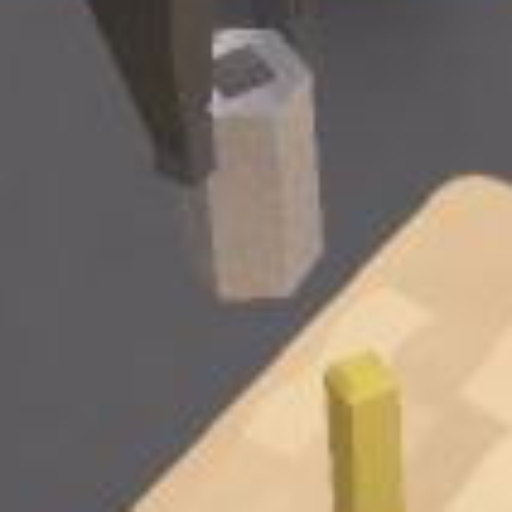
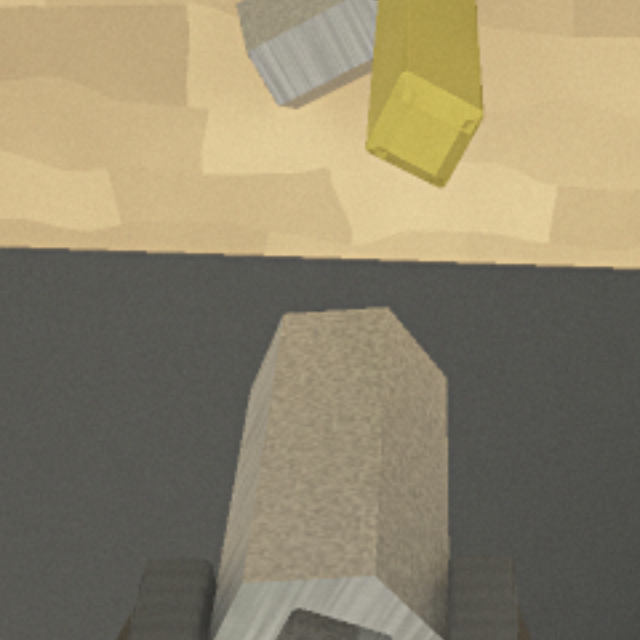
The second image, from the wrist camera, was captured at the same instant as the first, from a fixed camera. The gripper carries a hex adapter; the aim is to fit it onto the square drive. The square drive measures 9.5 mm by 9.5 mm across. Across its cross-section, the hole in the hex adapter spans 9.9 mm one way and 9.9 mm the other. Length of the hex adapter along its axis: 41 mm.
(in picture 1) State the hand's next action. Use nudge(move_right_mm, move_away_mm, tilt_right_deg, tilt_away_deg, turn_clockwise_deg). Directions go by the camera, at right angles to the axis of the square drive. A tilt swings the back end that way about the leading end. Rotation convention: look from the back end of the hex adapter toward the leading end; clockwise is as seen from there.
nudge(16.2, -23.7, 0, 0, 2)
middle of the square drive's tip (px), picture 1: [360, 369]
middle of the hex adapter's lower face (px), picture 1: [254, 256]
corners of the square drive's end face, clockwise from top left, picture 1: [328, 363], [369, 345], [392, 375], [351, 393]
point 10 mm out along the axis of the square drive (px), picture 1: [357, 327]
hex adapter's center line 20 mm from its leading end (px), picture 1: [246, 170]
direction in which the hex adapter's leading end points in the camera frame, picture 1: [-0.02, 0.69, 0.72]
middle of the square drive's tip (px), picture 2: [424, 140]
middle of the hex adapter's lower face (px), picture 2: [348, 382]
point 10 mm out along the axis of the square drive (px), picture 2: [423, 189]
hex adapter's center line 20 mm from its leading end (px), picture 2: [338, 497]
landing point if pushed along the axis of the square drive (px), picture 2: [350, 361]
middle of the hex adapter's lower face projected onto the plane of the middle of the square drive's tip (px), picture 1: [255, 274]
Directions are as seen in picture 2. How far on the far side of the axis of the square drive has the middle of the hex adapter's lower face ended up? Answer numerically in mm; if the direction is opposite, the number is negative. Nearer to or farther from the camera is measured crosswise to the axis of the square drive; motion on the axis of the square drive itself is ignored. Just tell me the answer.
27.9
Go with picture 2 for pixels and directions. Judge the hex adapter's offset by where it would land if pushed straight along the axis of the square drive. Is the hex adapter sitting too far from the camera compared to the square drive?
Yes
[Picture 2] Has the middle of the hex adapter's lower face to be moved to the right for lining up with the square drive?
yes
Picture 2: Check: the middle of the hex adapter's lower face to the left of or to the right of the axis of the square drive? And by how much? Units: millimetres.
left, 6.9 mm
